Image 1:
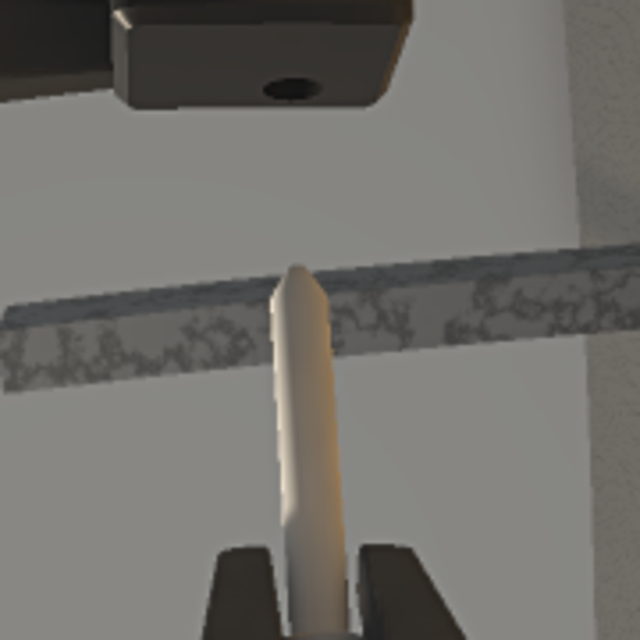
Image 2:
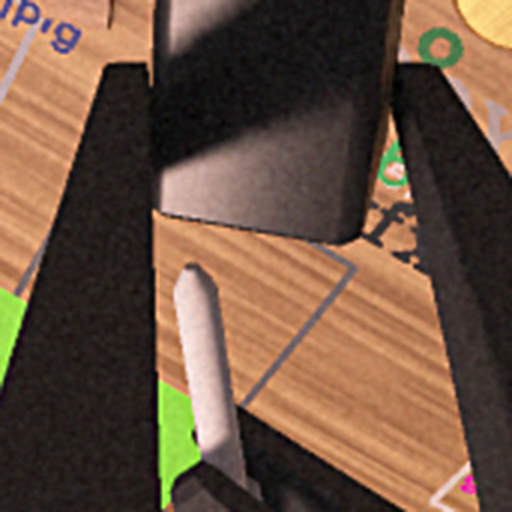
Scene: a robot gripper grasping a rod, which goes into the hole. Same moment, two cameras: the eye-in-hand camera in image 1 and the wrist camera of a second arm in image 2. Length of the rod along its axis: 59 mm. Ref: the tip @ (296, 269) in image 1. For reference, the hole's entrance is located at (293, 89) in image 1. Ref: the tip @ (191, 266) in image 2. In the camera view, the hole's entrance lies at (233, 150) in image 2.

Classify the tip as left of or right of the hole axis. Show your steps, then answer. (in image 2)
Tip at (191, 266), hole at (233, 150)
Gap along the axis ≈ 18.8 mm
Pushed straight in, it lands at (199, 144)
Its miss has a component of 34.2 px left
Scale that way ≈ 7.94 px/mm
Offset = 34.2 / 7.94 = 4.3 mm
Answer: Left
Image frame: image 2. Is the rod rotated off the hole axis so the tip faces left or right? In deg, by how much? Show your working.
Tip at (191, 266)
30 mm back along its center line: (219, 438)
If it were straight, that would be at (180, 434)
The difference has a component of 38.5 px right
At about 6.91 px/mm, that's 38.5 / 6.91 = 5.6 mm
Its rear end leans asin(5.6 / 30) = 11° that way, so its tip points left
Answer: Left, 11°
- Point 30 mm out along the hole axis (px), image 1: (305, 363)
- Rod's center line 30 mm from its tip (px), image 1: (314, 539)
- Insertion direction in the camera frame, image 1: [-0.02, -1.00, 0.06]
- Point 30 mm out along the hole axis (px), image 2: (218, 338)
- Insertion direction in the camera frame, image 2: [0.03, -0.87, -0.49]
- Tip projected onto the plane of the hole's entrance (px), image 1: (289, 104)
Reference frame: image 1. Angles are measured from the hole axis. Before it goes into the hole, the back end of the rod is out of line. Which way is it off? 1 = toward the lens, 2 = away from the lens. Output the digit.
1
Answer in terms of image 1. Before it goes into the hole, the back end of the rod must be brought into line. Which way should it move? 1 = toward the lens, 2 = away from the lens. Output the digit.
2
